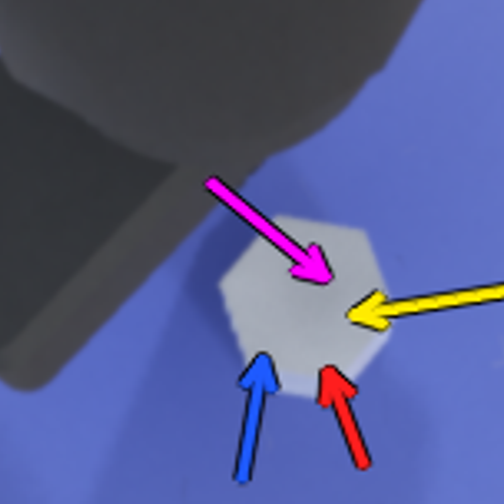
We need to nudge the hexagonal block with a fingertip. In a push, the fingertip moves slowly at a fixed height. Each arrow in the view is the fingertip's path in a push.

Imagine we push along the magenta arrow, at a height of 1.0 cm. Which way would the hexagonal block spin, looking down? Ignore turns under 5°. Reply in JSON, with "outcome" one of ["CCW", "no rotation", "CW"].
{"outcome": "CW"}
